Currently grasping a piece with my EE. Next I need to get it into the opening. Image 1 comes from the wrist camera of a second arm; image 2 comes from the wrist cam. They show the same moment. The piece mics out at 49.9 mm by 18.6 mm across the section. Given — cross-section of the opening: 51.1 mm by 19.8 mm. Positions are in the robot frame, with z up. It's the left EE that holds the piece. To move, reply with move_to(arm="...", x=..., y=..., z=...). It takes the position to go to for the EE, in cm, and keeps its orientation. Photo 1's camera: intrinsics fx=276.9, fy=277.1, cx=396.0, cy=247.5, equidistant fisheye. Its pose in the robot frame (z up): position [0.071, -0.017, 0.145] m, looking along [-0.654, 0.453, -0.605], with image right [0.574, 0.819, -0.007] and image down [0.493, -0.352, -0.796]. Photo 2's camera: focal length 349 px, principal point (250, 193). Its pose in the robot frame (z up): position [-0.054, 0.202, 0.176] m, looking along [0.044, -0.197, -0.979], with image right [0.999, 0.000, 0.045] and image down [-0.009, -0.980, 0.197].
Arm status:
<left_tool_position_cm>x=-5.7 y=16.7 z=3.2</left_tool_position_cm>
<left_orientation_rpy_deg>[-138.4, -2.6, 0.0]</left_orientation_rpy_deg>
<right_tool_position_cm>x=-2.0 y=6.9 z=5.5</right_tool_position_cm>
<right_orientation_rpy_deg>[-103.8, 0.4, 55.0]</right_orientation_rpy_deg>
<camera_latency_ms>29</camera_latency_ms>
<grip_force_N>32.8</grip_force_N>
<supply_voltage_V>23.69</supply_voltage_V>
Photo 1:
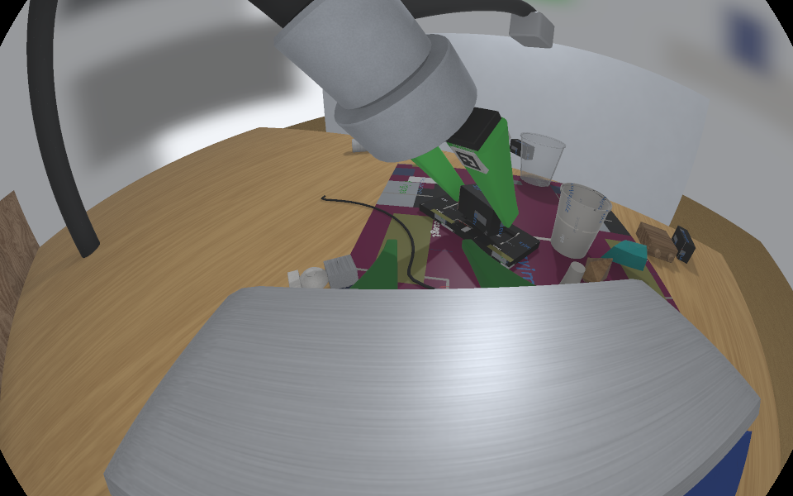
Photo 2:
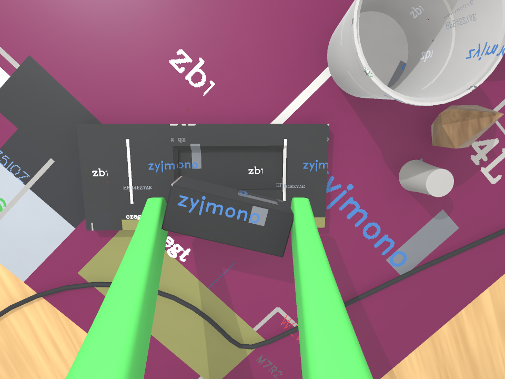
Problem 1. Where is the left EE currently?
x=-5.7 y=16.7 z=3.2
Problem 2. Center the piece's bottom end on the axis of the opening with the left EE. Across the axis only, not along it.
move_to(arm="left", x=-5.6, y=18.3, z=3.2)
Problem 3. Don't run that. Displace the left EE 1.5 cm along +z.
move_to(arm="left", x=-5.7, y=16.7, z=4.7)
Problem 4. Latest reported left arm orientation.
[-138.4, -2.6, 0.0]
